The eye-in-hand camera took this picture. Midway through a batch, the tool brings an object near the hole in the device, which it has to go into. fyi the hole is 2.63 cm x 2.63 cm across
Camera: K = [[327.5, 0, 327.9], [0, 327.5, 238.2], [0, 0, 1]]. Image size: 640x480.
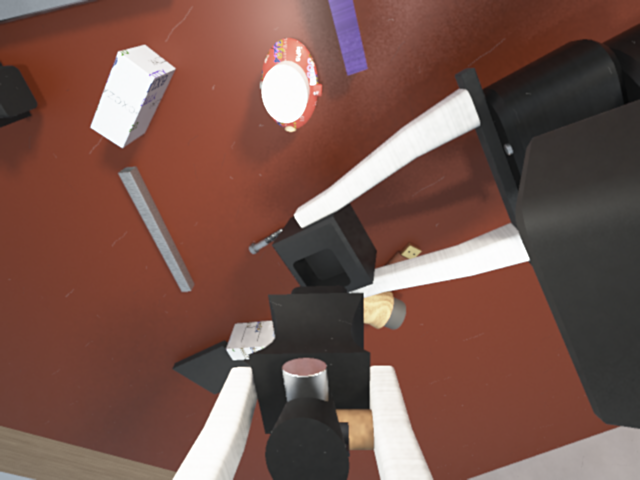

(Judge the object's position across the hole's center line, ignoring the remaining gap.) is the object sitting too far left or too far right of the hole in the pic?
too far right

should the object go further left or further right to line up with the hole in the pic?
further left

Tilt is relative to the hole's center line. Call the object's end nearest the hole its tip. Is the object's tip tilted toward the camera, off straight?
No.

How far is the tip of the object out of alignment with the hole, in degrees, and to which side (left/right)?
7.8 degrees, left

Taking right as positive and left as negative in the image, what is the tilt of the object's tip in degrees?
-7.8°

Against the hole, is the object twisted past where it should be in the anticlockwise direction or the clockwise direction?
clockwise

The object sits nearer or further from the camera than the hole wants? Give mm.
Nearer, 4 mm.

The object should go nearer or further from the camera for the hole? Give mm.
Further, 4 mm.
